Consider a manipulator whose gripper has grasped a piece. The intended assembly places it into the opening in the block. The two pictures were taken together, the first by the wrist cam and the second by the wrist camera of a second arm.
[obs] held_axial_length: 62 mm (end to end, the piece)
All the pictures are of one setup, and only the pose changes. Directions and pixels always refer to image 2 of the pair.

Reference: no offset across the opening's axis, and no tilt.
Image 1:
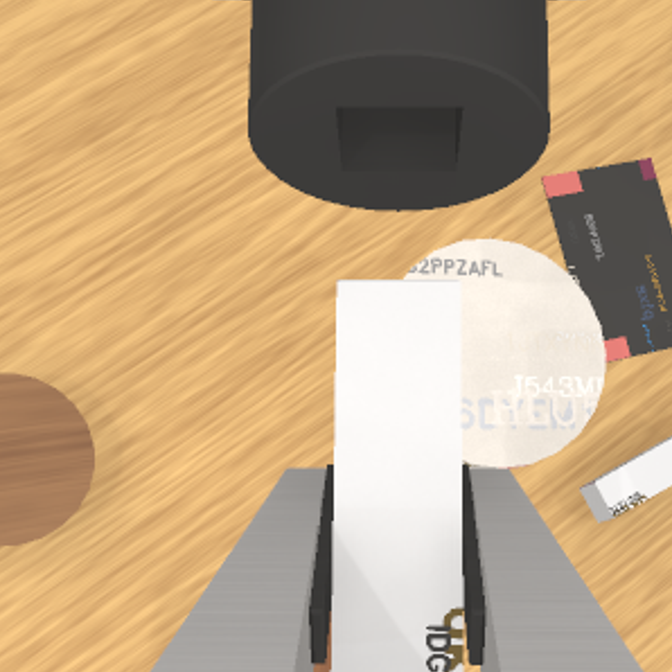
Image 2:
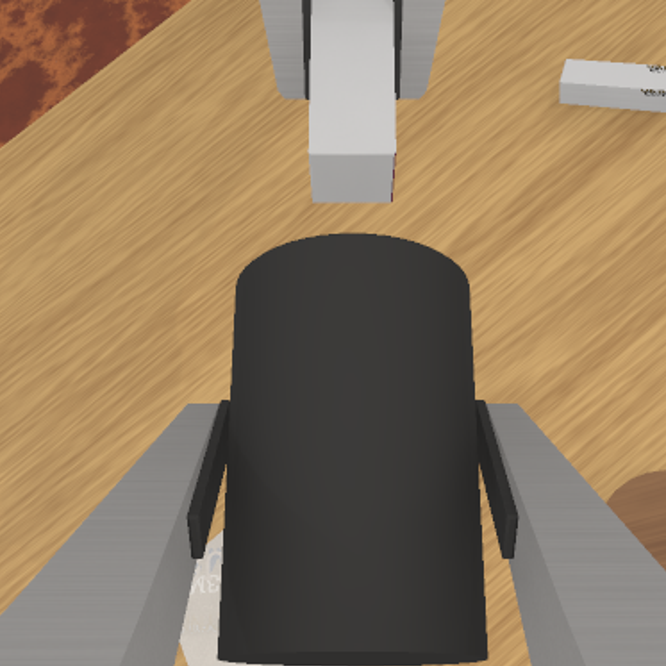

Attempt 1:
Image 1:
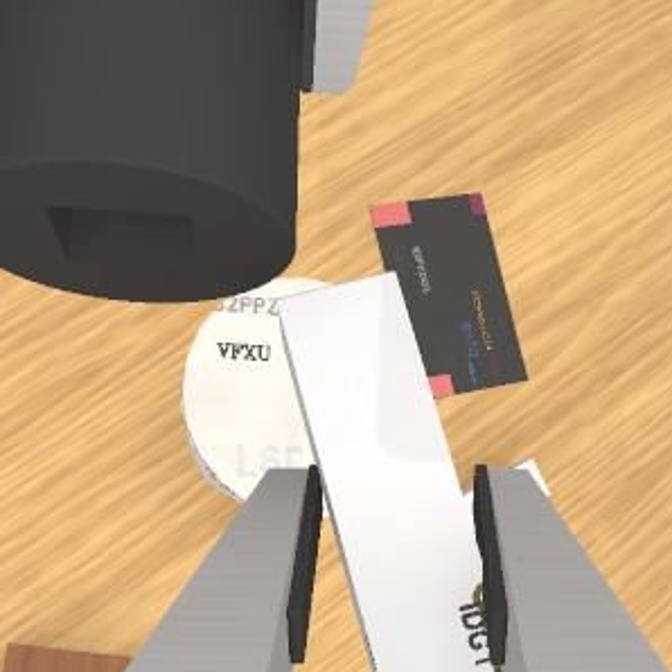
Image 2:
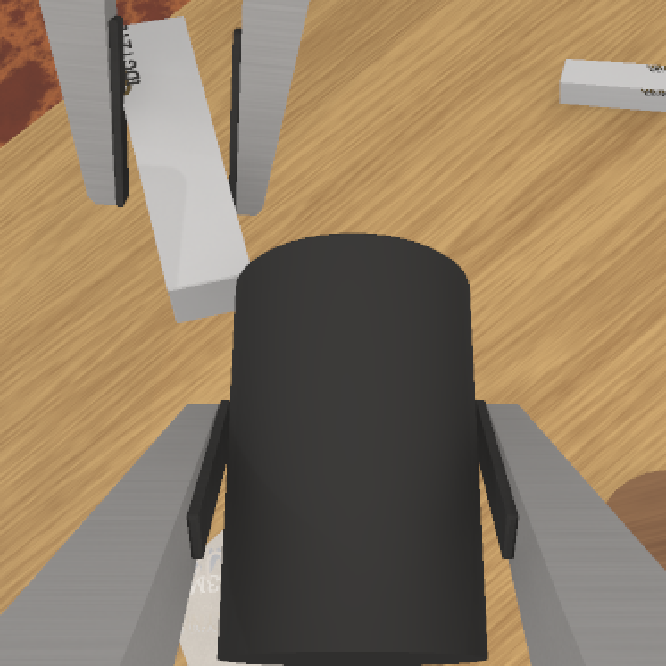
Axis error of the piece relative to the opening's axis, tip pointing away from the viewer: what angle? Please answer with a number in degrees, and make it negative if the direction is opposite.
+3
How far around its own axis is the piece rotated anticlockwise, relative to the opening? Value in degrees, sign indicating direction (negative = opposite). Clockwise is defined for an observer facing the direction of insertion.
+5
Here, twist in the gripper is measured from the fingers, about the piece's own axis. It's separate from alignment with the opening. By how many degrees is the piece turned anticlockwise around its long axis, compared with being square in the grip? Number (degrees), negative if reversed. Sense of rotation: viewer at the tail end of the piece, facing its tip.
-3
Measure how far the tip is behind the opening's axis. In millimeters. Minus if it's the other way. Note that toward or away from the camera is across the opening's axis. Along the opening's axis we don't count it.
+13.4
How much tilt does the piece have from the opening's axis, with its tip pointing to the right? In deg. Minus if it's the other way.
+16
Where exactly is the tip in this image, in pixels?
[213, 299]
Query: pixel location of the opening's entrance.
[352, 292]
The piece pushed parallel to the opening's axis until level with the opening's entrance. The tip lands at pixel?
[212, 316]
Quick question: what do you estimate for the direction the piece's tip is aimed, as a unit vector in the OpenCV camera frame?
[0.27, 0.93, -0.24]

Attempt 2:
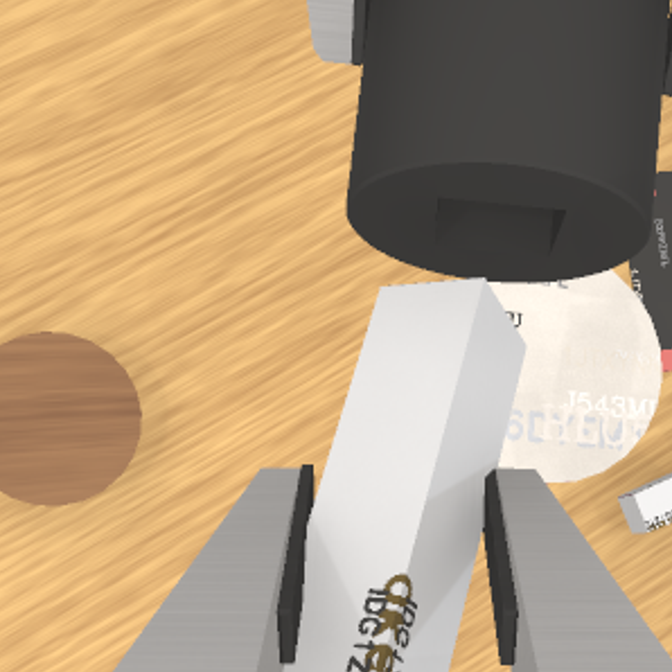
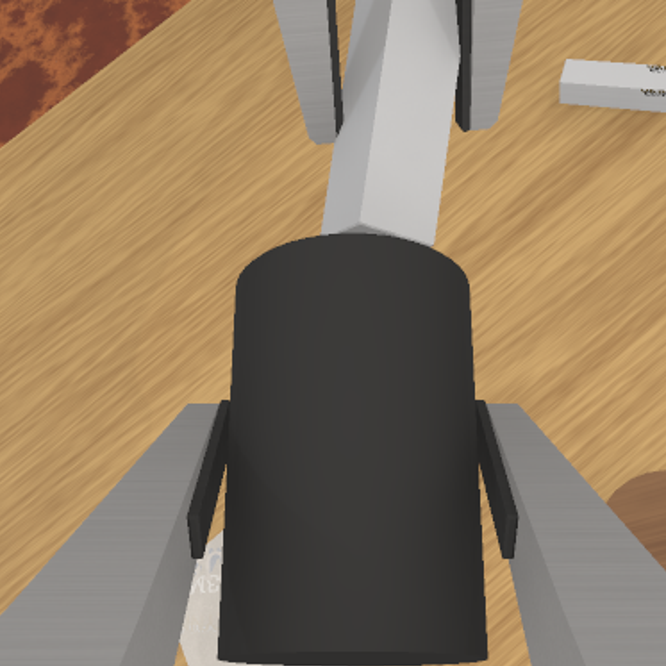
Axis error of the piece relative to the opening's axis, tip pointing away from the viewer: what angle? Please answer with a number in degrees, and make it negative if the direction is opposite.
+14
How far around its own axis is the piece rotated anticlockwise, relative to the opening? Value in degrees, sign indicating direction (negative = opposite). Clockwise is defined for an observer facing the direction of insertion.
+30
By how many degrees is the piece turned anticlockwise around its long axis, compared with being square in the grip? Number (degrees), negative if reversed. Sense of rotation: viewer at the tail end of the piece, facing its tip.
+27
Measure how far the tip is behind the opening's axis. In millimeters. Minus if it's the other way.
+3.4
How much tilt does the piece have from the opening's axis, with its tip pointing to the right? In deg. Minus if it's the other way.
-8
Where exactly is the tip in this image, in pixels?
[375, 243]
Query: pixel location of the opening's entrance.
[352, 292]
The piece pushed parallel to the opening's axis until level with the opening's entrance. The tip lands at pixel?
[376, 300]
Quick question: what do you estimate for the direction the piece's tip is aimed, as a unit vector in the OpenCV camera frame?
[-0.14, 0.99, -0.07]

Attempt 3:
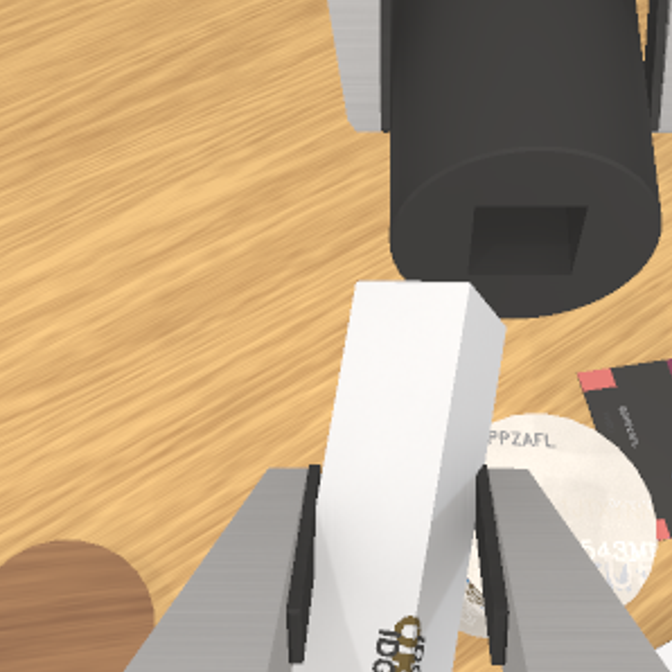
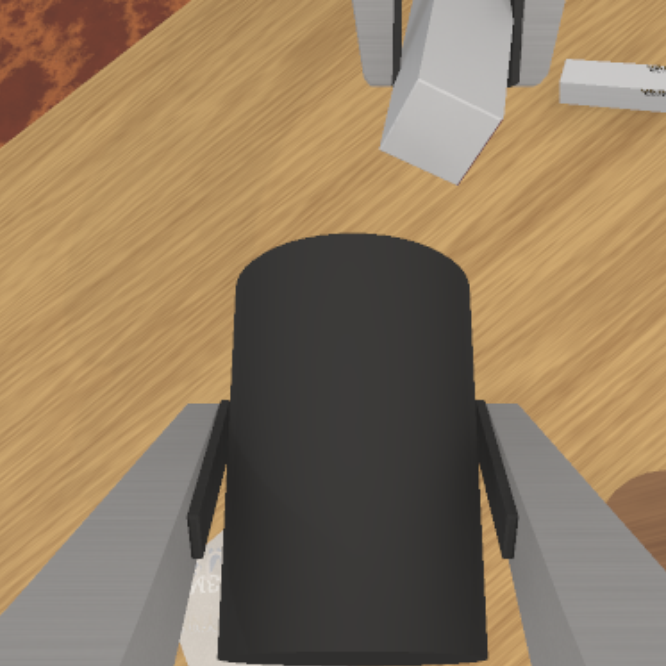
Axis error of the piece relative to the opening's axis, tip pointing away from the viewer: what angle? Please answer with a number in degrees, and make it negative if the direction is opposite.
-16
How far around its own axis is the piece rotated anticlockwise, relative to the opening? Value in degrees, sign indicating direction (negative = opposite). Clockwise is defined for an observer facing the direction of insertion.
+21
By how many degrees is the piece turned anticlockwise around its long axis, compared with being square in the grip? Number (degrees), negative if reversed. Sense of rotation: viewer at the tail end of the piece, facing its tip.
+22
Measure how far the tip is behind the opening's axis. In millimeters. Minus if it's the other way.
-15.2
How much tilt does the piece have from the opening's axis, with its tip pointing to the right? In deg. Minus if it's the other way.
-8
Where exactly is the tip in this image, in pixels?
[439, 136]
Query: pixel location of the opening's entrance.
[352, 292]
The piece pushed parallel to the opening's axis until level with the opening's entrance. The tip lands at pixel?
[443, 248]
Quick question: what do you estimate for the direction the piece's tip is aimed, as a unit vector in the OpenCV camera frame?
[-0.16, 0.81, -0.56]

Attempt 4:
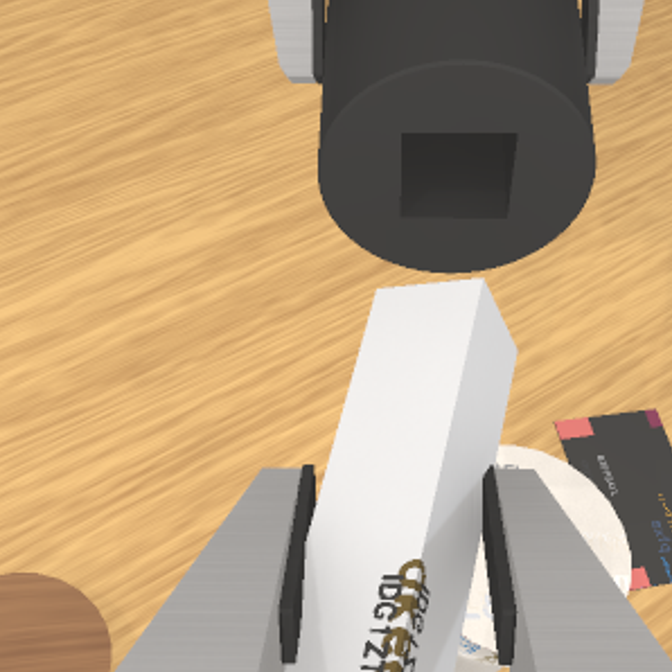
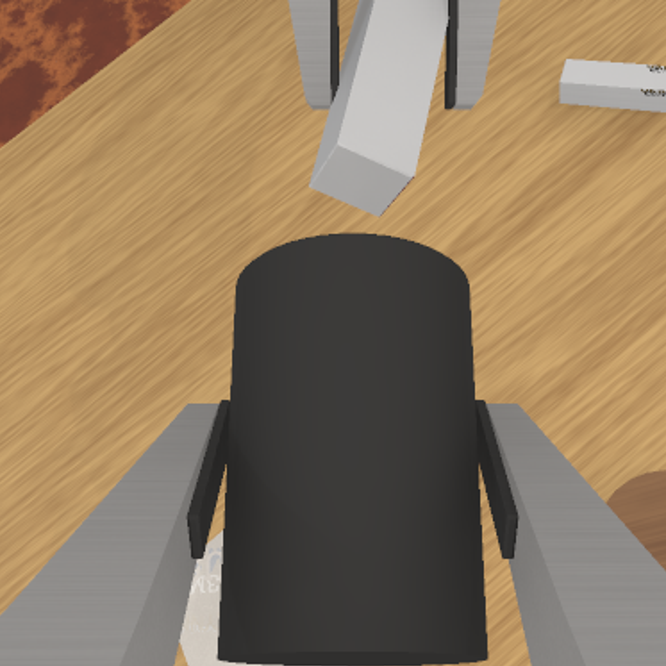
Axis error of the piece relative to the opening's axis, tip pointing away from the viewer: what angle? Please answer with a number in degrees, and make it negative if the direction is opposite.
-2
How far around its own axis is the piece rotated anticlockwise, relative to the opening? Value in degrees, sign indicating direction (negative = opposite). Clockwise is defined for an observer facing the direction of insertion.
+22
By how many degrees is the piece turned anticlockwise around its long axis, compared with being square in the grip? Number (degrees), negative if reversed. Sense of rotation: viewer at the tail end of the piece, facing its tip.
+23
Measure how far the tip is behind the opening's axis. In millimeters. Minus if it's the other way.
+3.0
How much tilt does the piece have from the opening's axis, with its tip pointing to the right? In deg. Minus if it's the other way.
-12
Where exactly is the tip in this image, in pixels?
[359, 183]
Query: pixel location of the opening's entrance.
[352, 292]
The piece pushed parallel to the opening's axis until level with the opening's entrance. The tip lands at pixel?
[360, 299]
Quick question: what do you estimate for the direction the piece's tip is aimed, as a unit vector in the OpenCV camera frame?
[-0.20, 0.91, -0.35]

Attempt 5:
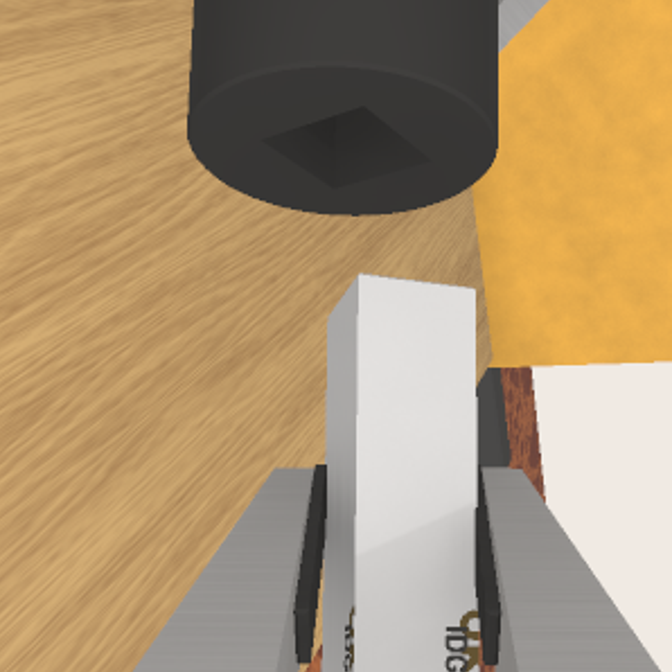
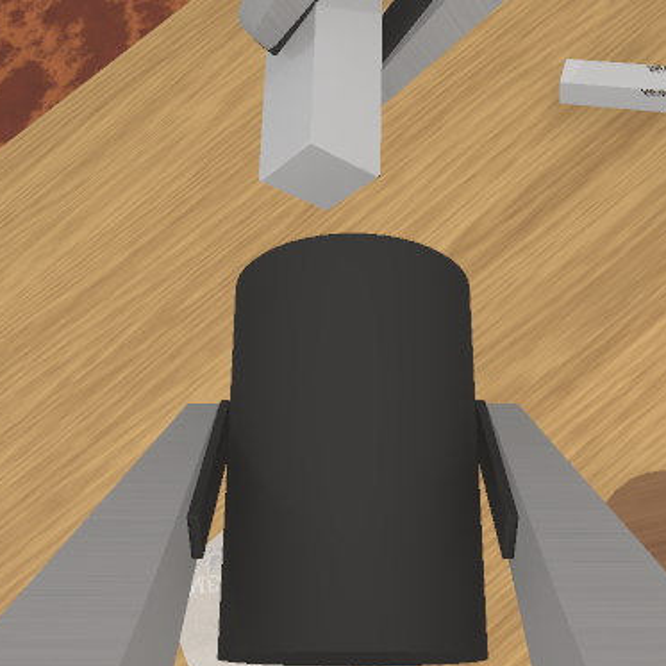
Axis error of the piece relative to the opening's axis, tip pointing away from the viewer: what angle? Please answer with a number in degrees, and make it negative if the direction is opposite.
+2
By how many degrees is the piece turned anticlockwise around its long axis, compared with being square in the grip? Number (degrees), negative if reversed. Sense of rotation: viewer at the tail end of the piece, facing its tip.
-18
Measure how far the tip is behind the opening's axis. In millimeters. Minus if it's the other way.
-5.0
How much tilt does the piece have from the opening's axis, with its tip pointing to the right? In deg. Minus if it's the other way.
-1
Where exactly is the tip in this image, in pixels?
[319, 179]
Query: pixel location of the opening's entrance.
[352, 292]
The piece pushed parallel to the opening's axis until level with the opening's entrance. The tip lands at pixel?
[317, 279]
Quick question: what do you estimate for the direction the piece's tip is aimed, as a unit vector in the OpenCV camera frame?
[-0.02, 0.96, -0.29]
